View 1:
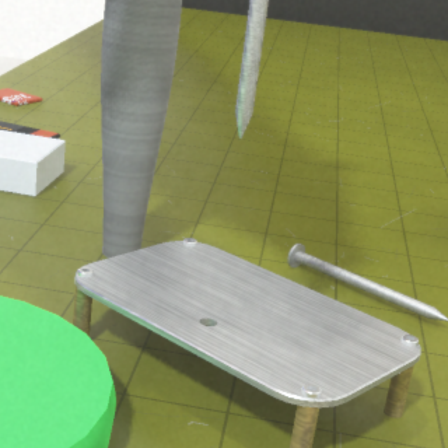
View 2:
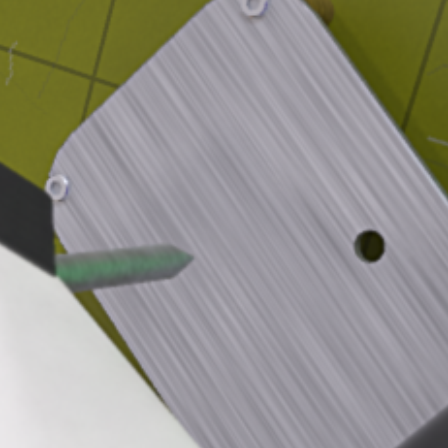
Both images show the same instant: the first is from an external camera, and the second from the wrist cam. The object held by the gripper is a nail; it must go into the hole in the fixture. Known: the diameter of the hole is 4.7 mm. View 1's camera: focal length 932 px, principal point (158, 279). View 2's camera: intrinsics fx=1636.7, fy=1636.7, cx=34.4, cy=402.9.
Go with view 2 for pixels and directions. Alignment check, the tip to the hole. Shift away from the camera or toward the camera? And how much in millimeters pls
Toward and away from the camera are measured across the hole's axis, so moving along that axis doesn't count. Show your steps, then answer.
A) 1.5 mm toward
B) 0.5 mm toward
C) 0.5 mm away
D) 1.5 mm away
View 2: tip at (192, 258), hole at (369, 246)
View 1: tip at (240, 137), hole at (208, 322)
Let g be the gap along the axis, d the offset away from view 2's camera, and s the offset downward in view 2
s ≈ -1.4 mm
In view 2 it looks 20.0 mm out along the axis: 0.38 g + 0.92 d + 0.01 s = 20.0
In view 1 it looks 43.7 mm out along the axis: 0.9 g + 0.16 d + 0.41 s = 43.7
Solving: g = 48.9 mm, d = 1.5 mm
Answer: A
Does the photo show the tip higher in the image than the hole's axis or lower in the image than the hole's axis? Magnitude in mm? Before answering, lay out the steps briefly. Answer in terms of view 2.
Tip at (192, 258), hole at (369, 246)
Gap along the axis ≈ 49.0 mm
Pushed straight in, it lands at (359, 237)
Its miss has a component of 10.1 px up in the image
Scale that way ≈ 7.19 px/mm
Offset = 10.1 / 7.19 = 1.4 mm
Answer: higher, 1.4 mm
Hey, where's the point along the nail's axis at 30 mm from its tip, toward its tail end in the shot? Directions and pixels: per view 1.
(258, 5)
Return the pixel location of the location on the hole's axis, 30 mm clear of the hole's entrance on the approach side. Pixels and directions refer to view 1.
(223, 212)
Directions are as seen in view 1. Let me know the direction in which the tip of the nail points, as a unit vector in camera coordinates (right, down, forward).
[-0.10, 0.91, 0.40]
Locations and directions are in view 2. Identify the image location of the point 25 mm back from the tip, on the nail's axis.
(75, 272)
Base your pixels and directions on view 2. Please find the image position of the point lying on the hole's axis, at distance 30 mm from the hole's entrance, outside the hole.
(275, 259)
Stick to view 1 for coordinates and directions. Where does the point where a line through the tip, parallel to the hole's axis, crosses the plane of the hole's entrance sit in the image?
(214, 324)
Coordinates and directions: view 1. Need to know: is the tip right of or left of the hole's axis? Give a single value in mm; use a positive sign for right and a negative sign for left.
1.7
